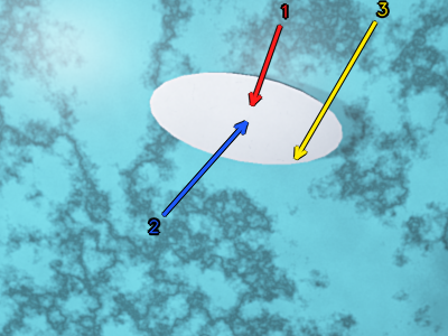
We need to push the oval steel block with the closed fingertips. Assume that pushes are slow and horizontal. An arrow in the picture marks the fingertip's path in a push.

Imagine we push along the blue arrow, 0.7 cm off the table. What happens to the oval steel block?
It slides along with almost no turn.
